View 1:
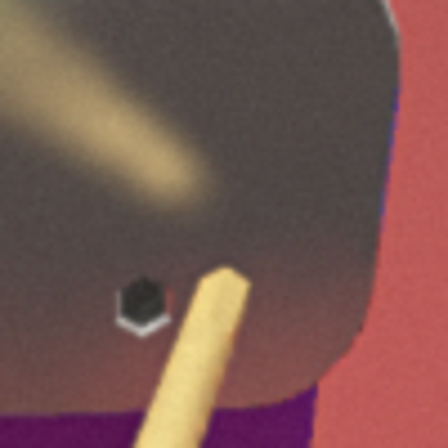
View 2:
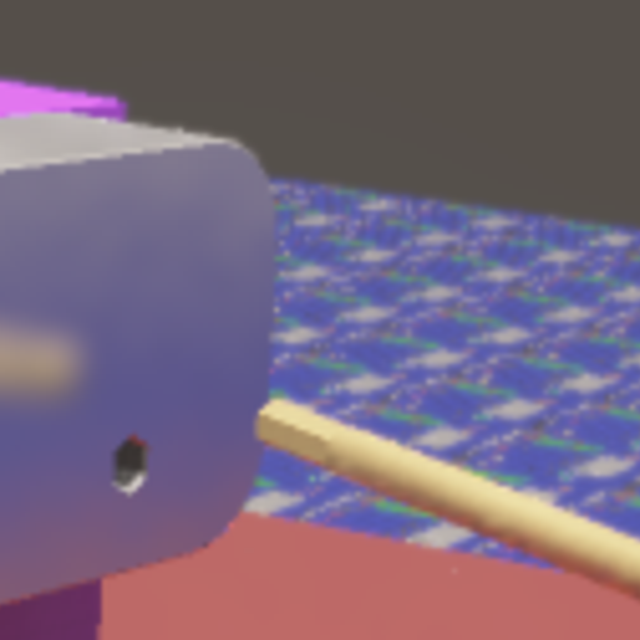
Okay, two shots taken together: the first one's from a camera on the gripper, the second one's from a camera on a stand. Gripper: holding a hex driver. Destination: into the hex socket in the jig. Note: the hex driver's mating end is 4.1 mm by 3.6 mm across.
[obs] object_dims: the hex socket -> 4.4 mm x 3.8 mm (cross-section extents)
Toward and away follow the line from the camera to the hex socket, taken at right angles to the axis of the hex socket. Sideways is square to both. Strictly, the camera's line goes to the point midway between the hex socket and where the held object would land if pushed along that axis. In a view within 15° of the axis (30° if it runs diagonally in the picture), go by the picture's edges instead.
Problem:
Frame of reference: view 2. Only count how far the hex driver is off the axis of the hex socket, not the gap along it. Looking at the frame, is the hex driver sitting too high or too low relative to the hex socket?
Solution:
Too high
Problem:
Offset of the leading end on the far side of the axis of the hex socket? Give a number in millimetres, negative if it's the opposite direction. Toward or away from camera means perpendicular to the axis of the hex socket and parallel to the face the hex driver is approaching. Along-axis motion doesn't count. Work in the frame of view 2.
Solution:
+3.4
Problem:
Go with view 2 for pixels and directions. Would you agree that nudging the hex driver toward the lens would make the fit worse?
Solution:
No
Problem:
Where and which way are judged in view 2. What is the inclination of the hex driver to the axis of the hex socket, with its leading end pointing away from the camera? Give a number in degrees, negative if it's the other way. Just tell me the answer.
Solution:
+15
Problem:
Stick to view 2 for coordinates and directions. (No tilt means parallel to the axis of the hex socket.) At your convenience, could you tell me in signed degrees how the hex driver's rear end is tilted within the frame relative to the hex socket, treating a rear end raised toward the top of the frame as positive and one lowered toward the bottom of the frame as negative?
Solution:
-6°
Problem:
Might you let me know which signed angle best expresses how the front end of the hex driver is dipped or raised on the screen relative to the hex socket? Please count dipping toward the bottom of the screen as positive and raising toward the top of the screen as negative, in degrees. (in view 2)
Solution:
-6°
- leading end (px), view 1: (224,292)
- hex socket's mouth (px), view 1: (143,304)
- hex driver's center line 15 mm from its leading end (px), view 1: (194,375)
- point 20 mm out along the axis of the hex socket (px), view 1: (170,403)
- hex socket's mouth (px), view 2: (131,464)
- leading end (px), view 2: (272,422)
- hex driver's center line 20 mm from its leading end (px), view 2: (421,482)
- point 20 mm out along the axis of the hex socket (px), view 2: (319,509)
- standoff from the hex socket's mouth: 11.0 mm
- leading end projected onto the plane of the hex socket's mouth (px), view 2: (170,399)
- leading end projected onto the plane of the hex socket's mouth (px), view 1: (207,242)
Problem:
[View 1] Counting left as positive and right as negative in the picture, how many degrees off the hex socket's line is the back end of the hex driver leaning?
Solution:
16°
